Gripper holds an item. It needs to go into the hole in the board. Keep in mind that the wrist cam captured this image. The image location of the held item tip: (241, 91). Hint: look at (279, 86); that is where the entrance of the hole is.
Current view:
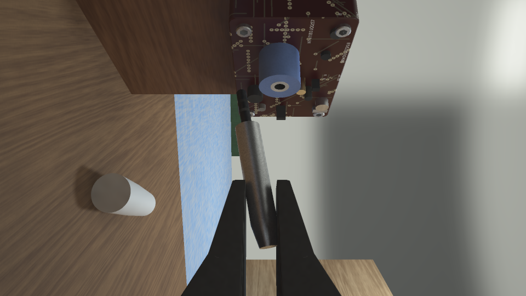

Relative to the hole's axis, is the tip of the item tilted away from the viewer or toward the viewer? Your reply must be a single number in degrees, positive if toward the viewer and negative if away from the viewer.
0.6
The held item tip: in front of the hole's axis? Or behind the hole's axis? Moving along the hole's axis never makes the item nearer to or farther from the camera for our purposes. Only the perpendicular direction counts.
In front
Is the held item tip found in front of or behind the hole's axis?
In front
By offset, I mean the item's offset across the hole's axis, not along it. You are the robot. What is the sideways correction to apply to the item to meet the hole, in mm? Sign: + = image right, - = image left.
+14 mm
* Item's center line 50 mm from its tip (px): (266, 234)
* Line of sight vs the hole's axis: 57.3°
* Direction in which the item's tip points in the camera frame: [-0.17, -0.90, 0.39]
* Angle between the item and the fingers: 9.8°
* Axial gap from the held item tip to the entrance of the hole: 11 mm
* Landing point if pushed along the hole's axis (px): (241, 65)
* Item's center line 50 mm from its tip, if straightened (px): (237, 236)
